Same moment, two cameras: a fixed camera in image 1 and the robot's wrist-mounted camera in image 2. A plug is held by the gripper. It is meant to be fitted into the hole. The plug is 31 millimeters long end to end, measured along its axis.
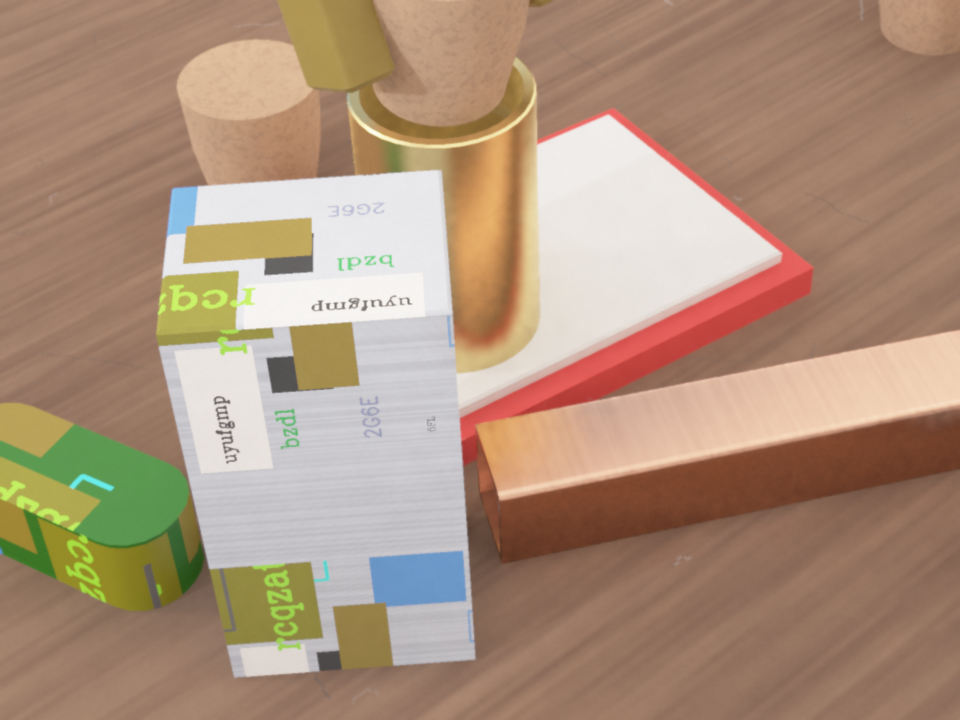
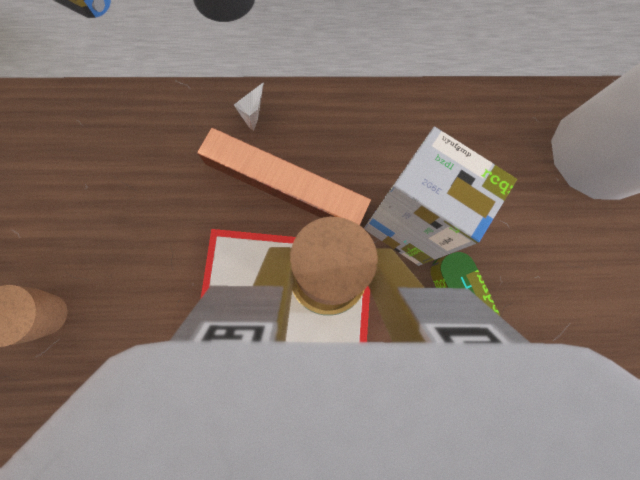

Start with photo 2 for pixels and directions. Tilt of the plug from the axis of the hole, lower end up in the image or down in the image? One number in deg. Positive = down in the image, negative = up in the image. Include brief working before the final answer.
Lower end at (329, 276)
30 mm back along its center line: (333, 258)
If it were straight, that would be at (333, 268)
The difference has a component of 10.8 px up in the image
At about 2.67 px/mm, that's 10.8 / 2.67 = 4.0 mm
Its top leans asin(4.0 / 30) = 8° that way, so its lower end points down in the image
Final answer: 8
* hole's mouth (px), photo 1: (441, 89)
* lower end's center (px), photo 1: (439, 81)
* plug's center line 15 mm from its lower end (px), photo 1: (441, 17)
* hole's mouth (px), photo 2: (328, 275)
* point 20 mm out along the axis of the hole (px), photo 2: (331, 271)
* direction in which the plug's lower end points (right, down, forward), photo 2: [-0.03, 0.32, 0.95]
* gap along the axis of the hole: 1.8 mm
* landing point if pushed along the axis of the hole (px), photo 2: (328, 276)
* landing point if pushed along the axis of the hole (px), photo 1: (439, 89)
